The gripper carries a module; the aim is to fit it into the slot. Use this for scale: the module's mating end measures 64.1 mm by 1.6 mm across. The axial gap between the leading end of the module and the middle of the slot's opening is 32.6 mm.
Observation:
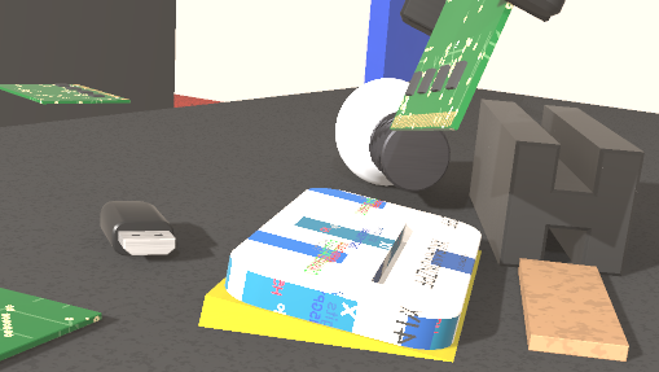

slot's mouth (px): (396, 250)
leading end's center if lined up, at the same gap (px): (424, 131)
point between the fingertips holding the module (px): (466, 18)
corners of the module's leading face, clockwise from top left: (390, 129), (449, 127), (455, 130), (395, 131)
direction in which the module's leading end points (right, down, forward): [-0.41, 0.91, 0.10]
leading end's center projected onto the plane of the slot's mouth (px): (391, 248)
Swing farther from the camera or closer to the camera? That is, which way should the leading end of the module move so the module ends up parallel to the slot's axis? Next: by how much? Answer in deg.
farther, 14.9°
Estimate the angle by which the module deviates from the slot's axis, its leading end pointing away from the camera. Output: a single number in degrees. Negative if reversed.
-14.9
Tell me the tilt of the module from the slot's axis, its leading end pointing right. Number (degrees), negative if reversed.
-10.9
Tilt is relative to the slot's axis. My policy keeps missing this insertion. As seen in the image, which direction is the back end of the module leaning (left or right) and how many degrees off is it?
Right, 10.9 degrees
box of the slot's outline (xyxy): [370, 222, 416, 284]
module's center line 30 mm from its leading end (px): (468, 20)
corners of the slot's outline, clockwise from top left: (406, 222), (416, 225), (383, 284), (370, 281)
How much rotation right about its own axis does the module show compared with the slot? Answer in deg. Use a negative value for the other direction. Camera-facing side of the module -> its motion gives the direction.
17.7
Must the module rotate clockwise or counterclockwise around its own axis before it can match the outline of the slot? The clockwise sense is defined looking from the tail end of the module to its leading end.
clockwise
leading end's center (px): (419, 129)
